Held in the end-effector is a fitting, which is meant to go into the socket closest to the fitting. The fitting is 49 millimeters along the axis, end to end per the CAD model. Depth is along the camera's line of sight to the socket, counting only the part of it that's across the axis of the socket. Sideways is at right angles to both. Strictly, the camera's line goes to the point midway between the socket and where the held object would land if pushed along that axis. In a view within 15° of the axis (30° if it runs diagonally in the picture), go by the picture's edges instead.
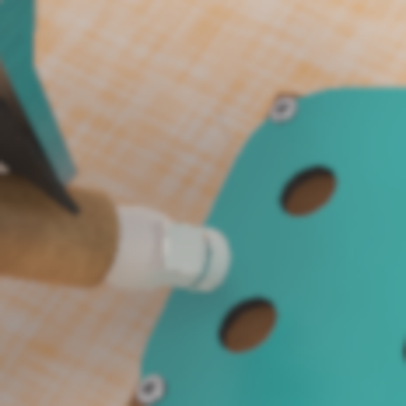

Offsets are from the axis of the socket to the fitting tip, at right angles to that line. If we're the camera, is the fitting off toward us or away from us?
away from us
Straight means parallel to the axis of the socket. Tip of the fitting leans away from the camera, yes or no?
Yes
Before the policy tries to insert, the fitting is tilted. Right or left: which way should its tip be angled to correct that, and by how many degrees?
Left, 30 degrees
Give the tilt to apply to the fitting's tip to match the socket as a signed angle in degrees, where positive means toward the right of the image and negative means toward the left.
-30°
